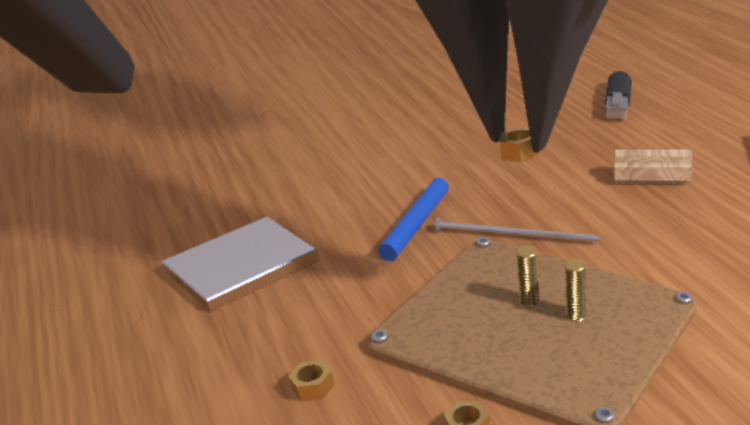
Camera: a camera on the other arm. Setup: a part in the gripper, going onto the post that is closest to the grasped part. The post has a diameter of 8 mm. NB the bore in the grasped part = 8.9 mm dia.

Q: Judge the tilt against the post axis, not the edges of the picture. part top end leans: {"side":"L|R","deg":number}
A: {"side":"L","deg":5}
